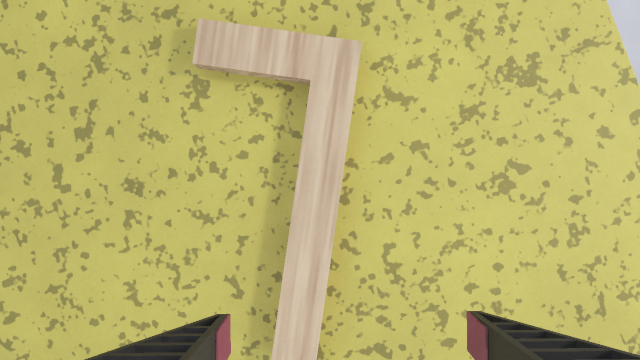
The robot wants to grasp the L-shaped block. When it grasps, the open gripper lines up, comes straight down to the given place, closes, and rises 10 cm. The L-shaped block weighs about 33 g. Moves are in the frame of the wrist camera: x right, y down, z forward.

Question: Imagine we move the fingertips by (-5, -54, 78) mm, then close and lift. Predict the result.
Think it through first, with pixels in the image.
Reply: Open fingertips: (249, 175) and (409, 172)
Their height above the table: 6 mm
Way in: clear.
The fingers overlap it by 6 mm from their tips.
Width at the pads: 23 mm
Once gripped, the pads press on it about 5° from head-on.
Weight: about 33 g
Center of mass: (300, 161), 11 mm horizontally from the middle of where it's gripped
The pads can hold that.
Answer: It's held firmly, and lifts cleanly.
